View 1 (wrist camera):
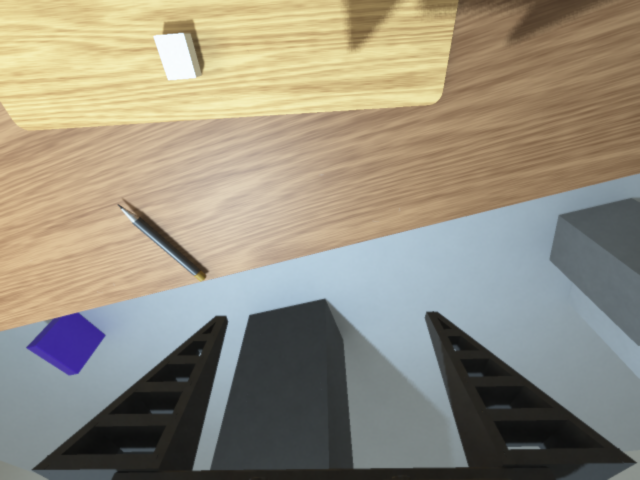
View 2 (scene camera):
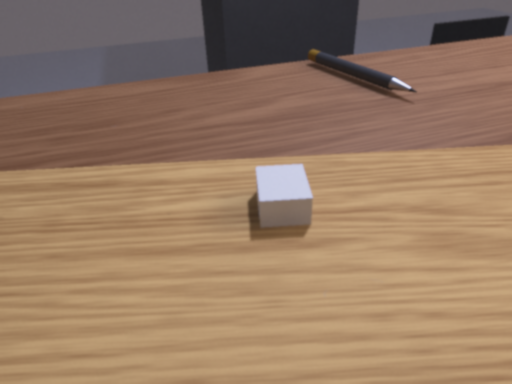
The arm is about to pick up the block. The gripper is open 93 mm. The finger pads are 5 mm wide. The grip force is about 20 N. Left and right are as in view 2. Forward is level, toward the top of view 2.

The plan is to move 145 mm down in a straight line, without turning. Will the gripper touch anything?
No
